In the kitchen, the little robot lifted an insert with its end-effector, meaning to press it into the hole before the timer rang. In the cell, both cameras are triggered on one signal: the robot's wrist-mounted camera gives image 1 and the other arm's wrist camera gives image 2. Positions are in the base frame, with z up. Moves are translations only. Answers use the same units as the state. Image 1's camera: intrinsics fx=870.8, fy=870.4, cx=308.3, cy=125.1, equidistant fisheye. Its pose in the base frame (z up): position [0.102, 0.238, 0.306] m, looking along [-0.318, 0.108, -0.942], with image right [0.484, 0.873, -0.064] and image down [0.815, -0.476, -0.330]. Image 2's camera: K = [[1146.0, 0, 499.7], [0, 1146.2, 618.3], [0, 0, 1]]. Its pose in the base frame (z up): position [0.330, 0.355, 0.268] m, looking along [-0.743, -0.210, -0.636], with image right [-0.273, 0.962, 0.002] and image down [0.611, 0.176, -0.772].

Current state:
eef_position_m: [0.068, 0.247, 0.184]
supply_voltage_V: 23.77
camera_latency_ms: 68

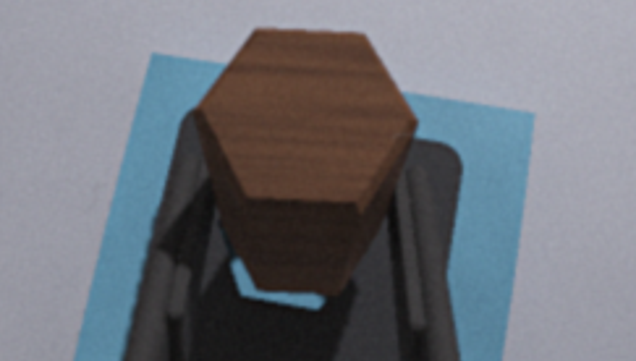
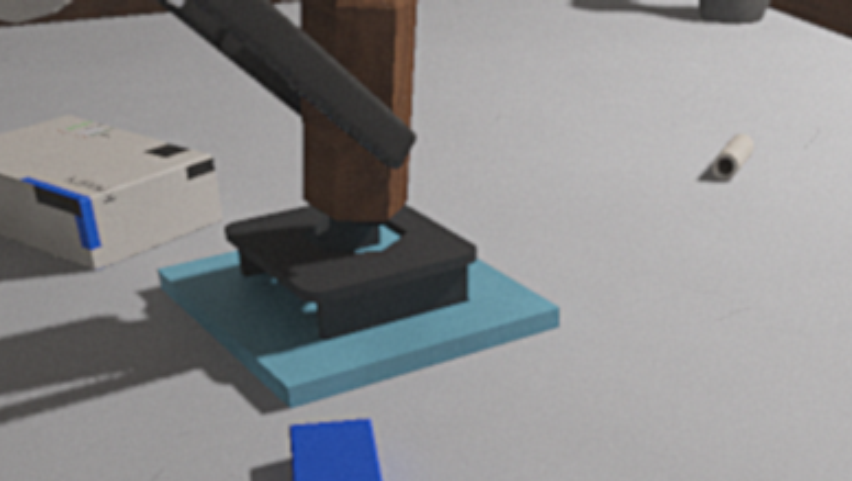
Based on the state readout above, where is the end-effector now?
[0.068, 0.247, 0.184]
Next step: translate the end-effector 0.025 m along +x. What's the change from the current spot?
[0.025, 0.000, 0.000]
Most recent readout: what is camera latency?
68 ms
